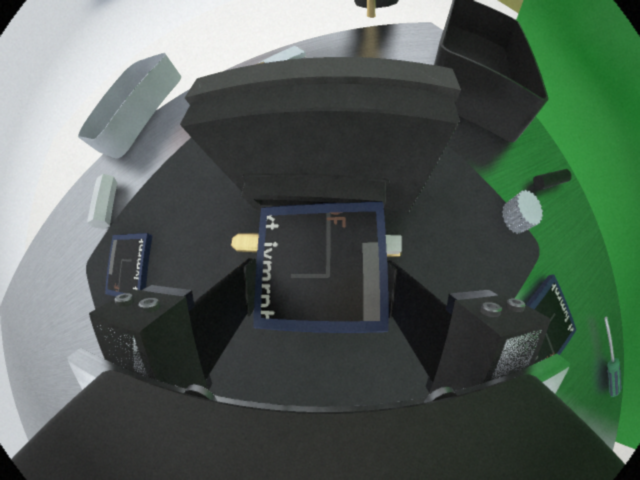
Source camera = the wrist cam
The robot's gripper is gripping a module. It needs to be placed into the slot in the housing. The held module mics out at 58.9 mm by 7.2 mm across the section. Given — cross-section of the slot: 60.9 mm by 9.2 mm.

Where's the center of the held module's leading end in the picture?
(321, 206)
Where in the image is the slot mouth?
(312, 205)
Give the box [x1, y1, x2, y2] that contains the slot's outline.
[254, 199, 371, 212]
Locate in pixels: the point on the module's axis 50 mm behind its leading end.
(319, 313)
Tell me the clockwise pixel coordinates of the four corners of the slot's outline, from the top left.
(254, 199), (371, 205), (370, 212), (260, 206)
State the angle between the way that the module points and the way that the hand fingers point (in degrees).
66°
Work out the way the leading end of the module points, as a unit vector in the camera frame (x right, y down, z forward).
[0.01, -0.96, 0.27]
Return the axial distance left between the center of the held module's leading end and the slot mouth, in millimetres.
3.1 mm
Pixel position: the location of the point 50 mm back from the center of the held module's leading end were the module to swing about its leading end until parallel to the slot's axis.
(308, 312)
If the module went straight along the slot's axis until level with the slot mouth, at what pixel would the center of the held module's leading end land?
(321, 200)
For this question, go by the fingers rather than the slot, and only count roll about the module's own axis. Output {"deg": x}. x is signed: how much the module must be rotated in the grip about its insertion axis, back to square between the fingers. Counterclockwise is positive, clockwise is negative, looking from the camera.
{"deg": -9}
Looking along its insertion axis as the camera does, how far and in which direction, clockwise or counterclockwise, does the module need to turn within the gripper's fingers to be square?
It needs to turn 9° clockwise in the fingers.
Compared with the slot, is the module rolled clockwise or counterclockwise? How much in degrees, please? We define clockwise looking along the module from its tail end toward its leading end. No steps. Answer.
counterclockwise, 1°
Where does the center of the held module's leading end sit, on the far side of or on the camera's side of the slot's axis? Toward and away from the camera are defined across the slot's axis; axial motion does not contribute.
camera's side
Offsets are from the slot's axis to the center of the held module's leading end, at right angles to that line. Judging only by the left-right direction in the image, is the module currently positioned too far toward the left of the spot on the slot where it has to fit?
No
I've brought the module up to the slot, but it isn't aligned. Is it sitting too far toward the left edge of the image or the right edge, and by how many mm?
The right edge, 4.6 mm
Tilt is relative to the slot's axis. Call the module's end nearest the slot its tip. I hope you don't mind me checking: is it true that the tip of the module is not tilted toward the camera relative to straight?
Yes
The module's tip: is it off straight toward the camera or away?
Away, by 2°.
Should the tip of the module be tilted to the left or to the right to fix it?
The tip should be tilted to the right.
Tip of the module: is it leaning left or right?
Left.
